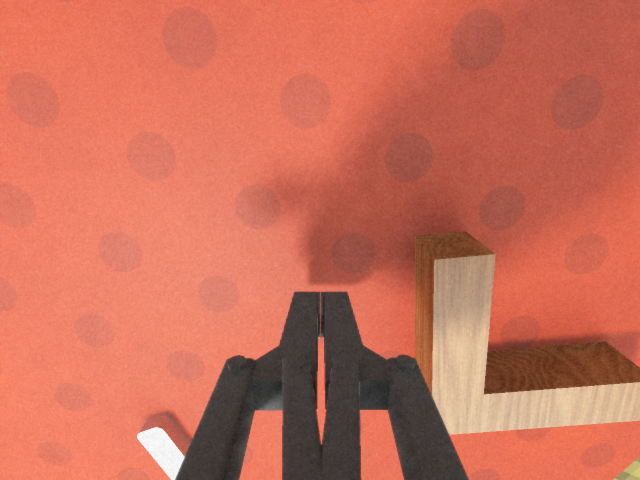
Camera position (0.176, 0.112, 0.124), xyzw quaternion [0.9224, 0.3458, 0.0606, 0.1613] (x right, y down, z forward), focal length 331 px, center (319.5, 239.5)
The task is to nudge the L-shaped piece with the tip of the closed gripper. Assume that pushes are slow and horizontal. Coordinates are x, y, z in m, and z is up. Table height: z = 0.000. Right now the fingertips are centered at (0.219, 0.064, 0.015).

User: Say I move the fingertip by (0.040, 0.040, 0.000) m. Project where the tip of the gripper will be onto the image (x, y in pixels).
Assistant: (471, 294)

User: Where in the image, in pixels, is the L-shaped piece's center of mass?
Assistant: (494, 358)

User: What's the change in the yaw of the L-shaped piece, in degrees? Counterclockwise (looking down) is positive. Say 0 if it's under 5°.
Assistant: -23

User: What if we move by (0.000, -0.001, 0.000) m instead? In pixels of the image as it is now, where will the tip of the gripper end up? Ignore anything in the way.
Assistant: (319, 304)
